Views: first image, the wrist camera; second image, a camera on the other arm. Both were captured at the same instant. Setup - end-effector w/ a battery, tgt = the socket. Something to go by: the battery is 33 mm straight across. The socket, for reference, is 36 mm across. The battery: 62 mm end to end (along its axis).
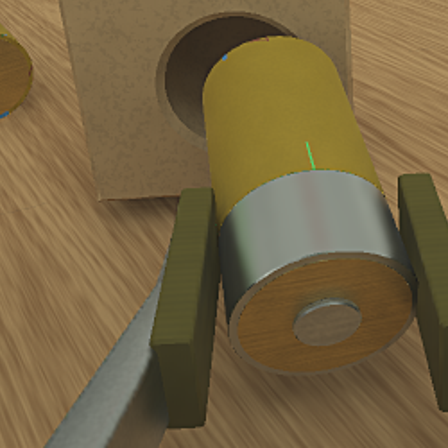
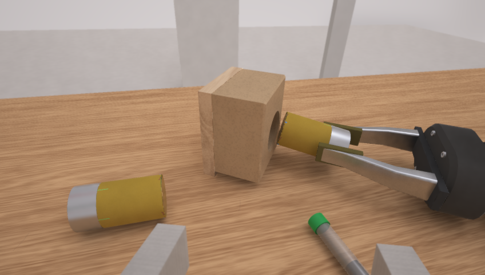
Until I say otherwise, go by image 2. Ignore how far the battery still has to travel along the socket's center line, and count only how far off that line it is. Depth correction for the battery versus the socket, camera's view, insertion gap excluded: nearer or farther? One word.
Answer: nearer
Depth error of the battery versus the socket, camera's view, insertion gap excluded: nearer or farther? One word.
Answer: farther
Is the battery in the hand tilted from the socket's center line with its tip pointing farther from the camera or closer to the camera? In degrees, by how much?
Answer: 13° closer
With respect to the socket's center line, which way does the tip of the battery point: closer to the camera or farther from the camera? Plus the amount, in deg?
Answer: 13° closer
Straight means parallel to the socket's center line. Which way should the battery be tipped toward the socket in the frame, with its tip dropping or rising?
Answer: dropping
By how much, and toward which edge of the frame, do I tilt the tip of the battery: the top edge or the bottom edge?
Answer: 6° toward the bottom edge
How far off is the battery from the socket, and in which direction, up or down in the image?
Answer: 4.9 mm up
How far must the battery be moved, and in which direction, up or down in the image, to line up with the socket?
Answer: 4.9 mm down
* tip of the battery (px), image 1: (271,92)
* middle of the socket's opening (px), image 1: (236,87)
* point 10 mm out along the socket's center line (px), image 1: (234,106)
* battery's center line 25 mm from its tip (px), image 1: (289,166)
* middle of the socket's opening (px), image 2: (273,131)
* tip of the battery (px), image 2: (281,127)
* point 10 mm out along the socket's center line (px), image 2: (284,133)
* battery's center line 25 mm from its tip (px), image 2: (306,135)
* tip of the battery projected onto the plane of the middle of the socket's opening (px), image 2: (276,126)
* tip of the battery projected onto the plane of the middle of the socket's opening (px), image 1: (271,83)
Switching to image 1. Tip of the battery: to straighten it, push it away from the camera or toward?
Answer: Away
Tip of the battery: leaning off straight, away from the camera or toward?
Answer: Toward
